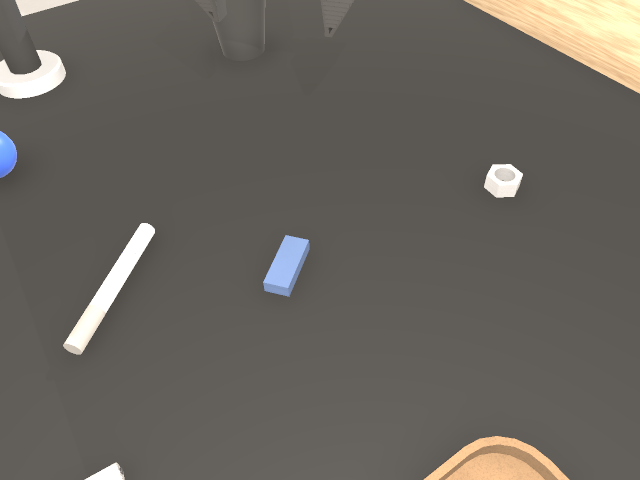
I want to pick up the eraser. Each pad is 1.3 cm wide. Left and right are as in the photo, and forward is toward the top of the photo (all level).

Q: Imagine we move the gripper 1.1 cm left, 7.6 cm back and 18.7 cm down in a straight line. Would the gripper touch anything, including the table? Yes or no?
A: No
